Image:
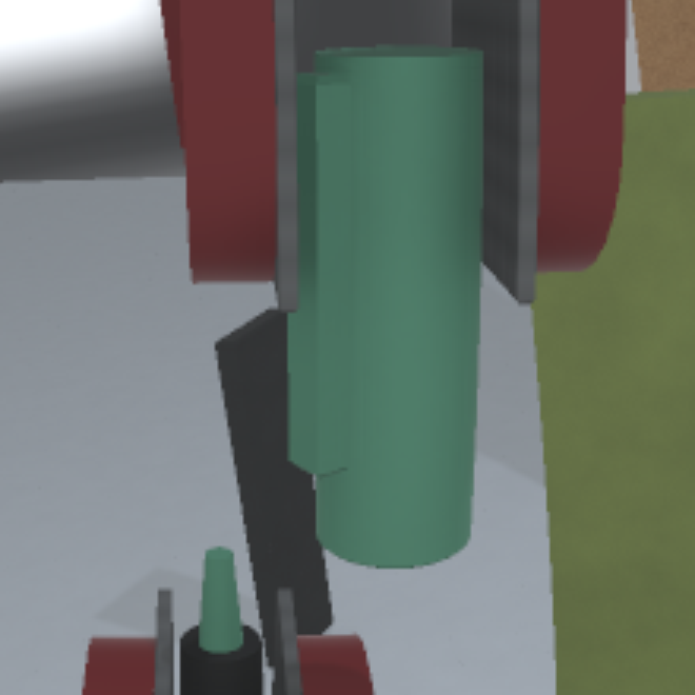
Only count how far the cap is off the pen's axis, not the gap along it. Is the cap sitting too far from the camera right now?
No
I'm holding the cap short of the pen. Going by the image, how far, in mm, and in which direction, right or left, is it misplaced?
12.0 mm, right
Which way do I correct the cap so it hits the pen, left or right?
left
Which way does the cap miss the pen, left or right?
right
